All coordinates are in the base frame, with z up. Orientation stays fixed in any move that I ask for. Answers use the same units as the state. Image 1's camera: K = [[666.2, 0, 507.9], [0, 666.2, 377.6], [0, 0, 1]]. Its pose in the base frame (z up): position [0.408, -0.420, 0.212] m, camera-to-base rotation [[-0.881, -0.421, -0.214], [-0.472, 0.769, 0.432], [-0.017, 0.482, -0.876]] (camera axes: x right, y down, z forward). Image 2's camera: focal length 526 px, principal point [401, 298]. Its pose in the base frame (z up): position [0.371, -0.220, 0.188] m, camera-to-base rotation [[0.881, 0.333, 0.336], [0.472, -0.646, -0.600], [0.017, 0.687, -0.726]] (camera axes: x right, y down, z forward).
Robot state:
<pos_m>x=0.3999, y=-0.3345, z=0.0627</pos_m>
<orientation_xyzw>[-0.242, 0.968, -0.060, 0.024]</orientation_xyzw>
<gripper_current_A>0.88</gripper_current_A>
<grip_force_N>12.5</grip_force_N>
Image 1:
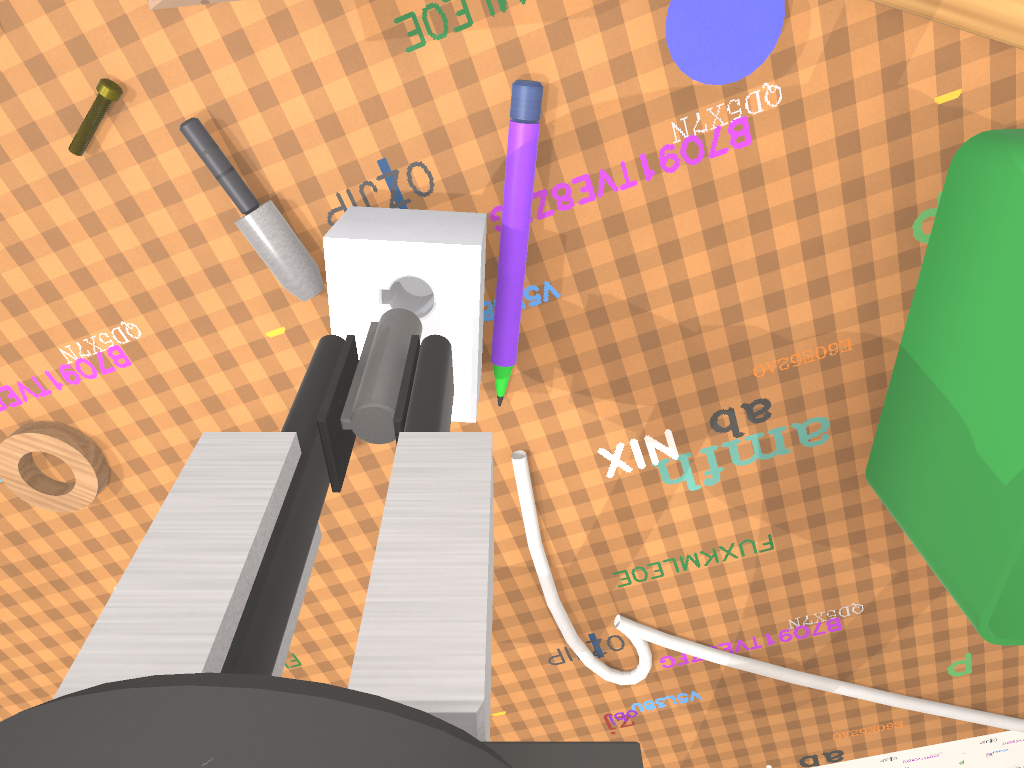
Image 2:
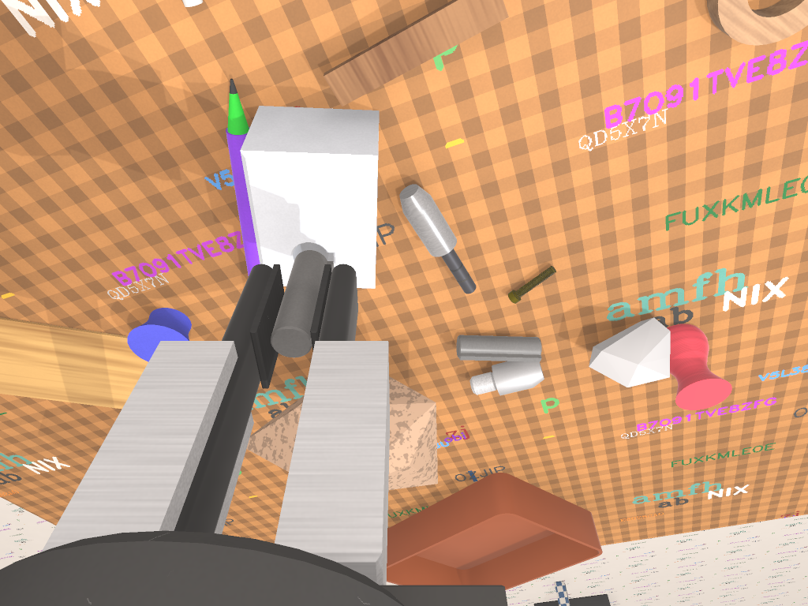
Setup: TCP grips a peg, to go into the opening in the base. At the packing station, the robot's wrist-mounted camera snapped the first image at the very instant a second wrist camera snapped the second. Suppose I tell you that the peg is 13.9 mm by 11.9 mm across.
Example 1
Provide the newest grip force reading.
12.5 N
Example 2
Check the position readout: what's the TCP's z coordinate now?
0.0627 m
